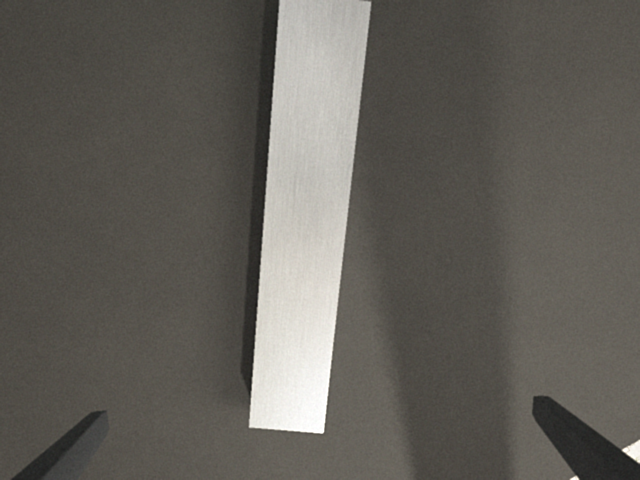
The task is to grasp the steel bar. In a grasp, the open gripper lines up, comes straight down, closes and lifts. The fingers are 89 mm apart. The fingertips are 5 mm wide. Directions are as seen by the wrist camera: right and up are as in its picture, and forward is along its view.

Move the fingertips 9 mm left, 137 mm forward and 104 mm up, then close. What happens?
It swings in the fingers, since they grip too far from its center of mass.

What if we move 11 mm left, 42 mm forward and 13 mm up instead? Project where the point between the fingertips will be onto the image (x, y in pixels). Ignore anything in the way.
(284, 315)

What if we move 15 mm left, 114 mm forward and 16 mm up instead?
(289, 282)
